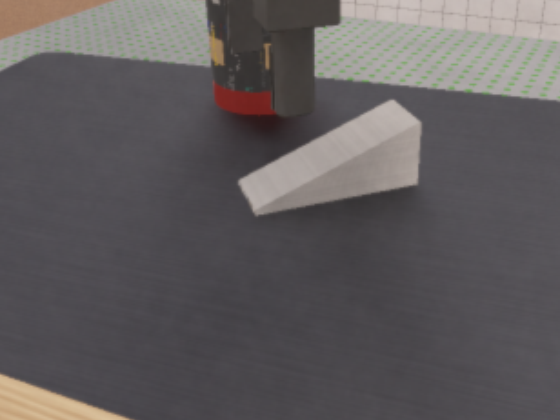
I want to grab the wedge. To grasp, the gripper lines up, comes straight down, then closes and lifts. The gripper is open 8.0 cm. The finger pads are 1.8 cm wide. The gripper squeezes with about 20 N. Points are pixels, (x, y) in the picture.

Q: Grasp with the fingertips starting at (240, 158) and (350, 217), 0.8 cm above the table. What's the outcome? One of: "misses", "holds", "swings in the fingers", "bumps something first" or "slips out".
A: slips out
